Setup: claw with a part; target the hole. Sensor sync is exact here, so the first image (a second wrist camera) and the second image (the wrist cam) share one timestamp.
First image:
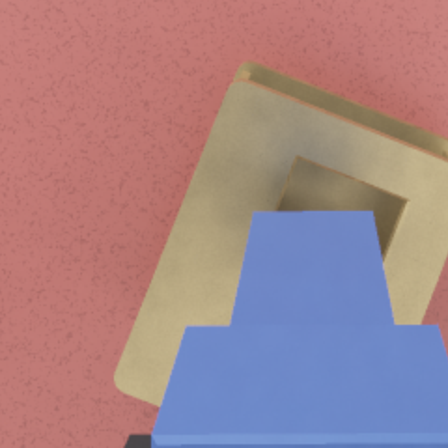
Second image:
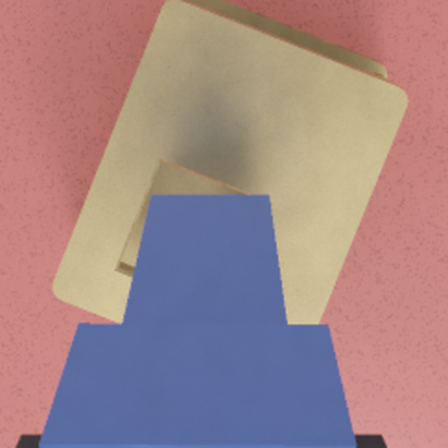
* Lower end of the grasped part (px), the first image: [313, 271]
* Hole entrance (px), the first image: [331, 235]
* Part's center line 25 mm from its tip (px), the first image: [312, 306]
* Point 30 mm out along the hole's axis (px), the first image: [332, 271]
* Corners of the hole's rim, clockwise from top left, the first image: [297, 158], [407, 202], [364, 313], [254, 269]
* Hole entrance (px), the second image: [193, 236]
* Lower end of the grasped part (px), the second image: [210, 252]
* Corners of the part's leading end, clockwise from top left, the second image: [151, 194], [269, 194], [269, 311], [151, 310]
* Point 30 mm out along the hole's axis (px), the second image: [190, 277]
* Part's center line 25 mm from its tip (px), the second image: [209, 290]
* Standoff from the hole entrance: 20.7 mm
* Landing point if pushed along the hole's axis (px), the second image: [211, 226]
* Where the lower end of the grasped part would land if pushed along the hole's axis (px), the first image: [313, 246]
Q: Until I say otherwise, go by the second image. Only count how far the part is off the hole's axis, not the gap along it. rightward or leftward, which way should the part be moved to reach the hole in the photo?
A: leftward
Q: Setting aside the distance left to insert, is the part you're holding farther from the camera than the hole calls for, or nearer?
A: Nearer
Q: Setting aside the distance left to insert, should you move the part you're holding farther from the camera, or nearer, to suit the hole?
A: Farther
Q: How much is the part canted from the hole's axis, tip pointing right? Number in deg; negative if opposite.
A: 0.0
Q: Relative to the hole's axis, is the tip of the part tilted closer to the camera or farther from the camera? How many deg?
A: 0.0°
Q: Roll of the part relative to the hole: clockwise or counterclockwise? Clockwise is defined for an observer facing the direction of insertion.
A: Counterclockwise
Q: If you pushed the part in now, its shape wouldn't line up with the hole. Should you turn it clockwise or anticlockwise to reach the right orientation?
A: Turn it clockwise.
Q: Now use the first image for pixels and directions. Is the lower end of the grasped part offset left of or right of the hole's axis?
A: Left
